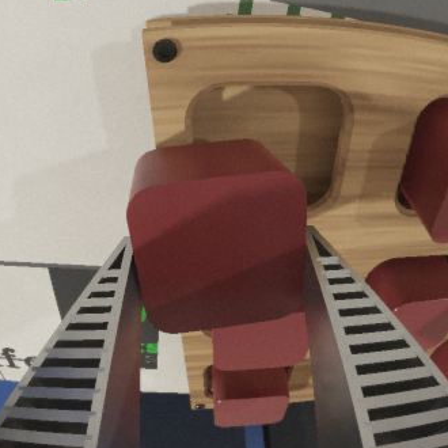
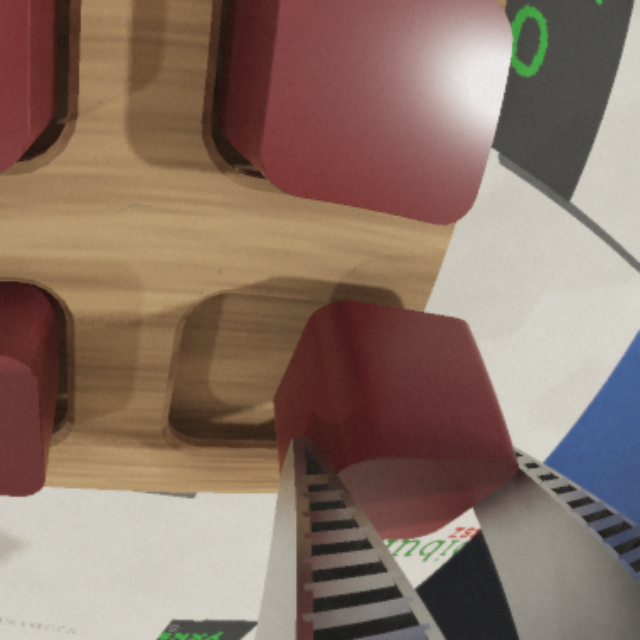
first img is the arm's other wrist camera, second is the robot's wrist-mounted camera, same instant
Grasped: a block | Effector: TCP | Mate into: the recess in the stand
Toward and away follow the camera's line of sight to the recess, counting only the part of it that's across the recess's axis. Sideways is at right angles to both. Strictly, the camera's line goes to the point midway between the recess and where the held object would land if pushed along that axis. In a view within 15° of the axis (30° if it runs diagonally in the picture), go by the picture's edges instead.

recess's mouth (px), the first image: (270, 158)
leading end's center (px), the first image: (206, 206)
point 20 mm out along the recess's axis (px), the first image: (283, 197)
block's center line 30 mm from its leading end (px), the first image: (220, 252)
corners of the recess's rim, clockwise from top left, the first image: (189, 90), (353, 90), (330, 215), (197, 221)
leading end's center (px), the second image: (370, 369)
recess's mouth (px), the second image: (270, 387)
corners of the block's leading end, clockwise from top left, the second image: (317, 295), (480, 321), (403, 420), (266, 410)
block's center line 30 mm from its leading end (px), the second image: (395, 490)
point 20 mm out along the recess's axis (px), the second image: (291, 446)
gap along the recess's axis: 7 mm
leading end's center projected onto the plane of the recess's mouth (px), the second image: (359, 351)
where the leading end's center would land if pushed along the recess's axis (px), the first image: (205, 193)

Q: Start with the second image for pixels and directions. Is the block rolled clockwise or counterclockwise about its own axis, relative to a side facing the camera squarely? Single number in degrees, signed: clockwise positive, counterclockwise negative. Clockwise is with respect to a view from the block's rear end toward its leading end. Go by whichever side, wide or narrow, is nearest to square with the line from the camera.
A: 33

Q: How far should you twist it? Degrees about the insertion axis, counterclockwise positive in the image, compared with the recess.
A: -2

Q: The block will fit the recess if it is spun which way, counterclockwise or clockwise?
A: clockwise

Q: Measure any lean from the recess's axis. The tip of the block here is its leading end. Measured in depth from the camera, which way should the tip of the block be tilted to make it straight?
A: Away from the camera

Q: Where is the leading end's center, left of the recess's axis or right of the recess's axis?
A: right

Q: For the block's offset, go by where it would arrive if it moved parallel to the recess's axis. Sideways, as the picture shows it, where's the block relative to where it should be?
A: Too far right

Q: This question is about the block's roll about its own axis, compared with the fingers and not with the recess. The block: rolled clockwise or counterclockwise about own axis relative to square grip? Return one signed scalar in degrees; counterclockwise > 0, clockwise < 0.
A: 1

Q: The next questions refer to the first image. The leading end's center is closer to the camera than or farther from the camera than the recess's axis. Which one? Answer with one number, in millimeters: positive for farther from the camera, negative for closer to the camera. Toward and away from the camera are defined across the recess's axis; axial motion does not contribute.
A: 8

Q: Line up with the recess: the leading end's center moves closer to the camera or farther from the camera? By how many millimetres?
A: closer, 8 mm
